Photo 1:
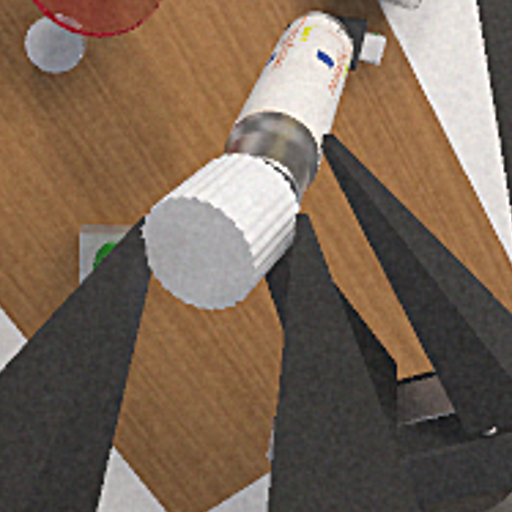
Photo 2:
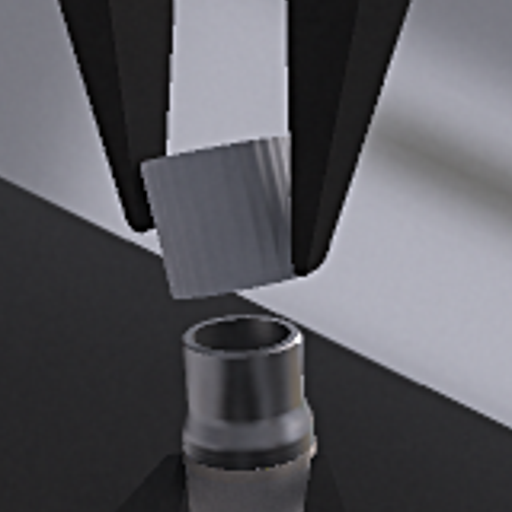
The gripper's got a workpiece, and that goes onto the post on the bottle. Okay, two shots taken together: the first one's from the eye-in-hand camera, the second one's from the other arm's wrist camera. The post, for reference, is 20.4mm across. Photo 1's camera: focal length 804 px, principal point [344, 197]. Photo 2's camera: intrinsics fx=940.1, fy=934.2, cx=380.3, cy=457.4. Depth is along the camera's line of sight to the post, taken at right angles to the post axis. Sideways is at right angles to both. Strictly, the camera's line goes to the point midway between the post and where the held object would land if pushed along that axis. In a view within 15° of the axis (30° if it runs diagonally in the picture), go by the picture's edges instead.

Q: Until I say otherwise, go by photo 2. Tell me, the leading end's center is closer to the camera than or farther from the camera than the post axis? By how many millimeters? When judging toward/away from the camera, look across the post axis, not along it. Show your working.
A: Photo 2: leading end at [246, 282], post at [241, 333]
Photo 1: leading end at [247, 207], post at [255, 196]
Let g be the gap along the axis, d the offset away from photo 2's camera, and s the offset to the right in photo 2
s ≈ 1.3 mm
In photo 2 it looks 8.5 mm out along the axis: 0.94 g + 0.33 d = 8.5
In photo 1 it looks -0.8 mm across the axis (right is positive): -0.82 d + 0.57 s = -0.8
Solving: g = 8.4 mm, d = 1.9 mm
Answer: farther, 1.9 mm
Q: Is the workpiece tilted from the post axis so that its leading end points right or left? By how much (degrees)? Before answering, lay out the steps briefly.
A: Leading end at [246, 282]
20 mm back along its center line: [218, 161]
If it were straight, that would be at [237, 160]
The difference has a component of 19.0 px left
At about 6.29 px/mm, that's 19.0 / 6.29 = 3.0 mm
Its rear end leans asin(3.0 / 20) = 9° that way, so its leading end points right
Answer: right, 9°
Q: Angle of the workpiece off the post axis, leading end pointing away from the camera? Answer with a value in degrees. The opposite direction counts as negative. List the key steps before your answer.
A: If it were straight, the workpiece would be seen about 74° from end-on
It's seen about 85° from end-on
Its rear end leans 85 - 74 = 11° farther from the camera, so its leading end points closer to the camera
Answer: -11
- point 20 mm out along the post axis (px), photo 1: [235, 246]
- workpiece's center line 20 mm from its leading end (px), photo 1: [201, 250]
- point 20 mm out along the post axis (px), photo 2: [233, 216]
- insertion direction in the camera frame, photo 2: [0.00, 0.89, 0.46]
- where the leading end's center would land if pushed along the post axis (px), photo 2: [249, 329]
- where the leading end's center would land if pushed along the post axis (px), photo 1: [255, 187]
